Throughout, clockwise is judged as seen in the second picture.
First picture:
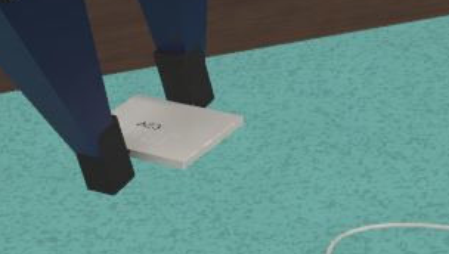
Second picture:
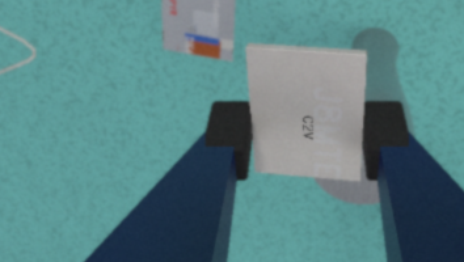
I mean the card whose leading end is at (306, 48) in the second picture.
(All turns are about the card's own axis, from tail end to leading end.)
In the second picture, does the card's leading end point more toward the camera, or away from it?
Toward

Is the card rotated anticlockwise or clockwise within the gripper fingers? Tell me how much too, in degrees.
Clockwise, 9°
